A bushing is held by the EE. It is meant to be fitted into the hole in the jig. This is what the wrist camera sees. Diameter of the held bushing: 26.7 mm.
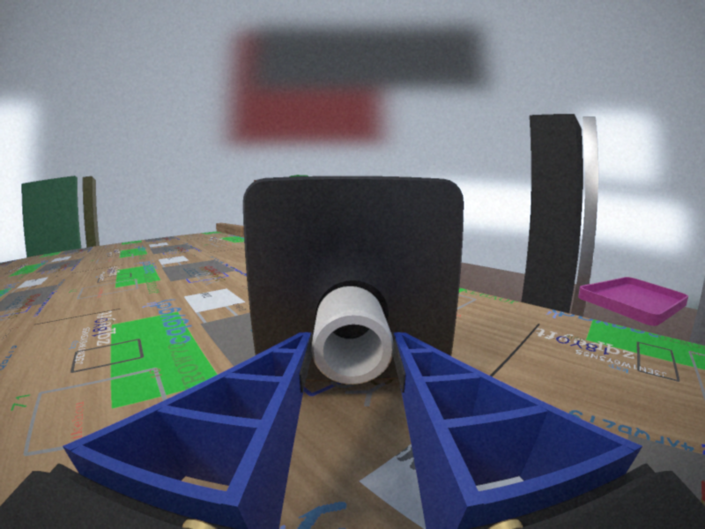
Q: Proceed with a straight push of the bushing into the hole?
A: Yes. It's lined up and straight, so guide it straight in.
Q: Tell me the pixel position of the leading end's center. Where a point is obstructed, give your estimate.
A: (349, 317)
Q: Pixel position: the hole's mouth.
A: (352, 315)
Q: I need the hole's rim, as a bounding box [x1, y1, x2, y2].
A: [316, 280, 388, 347]
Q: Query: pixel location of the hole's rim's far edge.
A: (355, 347)
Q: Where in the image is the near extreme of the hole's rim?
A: (348, 280)
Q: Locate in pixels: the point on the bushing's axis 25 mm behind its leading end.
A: (352, 345)
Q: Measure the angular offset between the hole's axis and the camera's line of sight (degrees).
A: 22°
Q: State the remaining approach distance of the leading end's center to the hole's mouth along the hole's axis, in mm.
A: 2.0 mm
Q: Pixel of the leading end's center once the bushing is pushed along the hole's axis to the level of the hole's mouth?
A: (349, 316)
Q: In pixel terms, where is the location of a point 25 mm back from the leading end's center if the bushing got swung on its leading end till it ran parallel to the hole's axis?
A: (352, 346)
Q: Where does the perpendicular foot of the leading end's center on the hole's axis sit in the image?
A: (352, 317)
